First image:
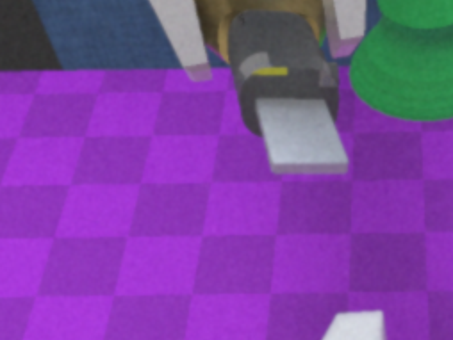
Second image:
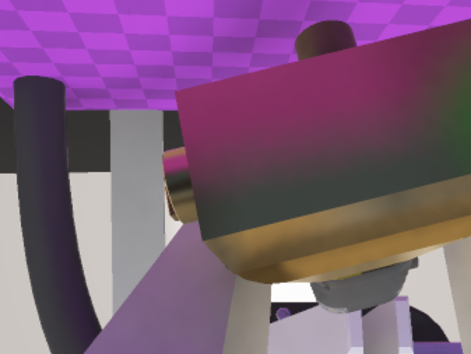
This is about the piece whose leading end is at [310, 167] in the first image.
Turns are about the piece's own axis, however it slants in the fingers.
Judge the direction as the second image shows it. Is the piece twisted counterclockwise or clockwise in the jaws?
Counterclockwise
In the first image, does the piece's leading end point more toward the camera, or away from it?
Toward
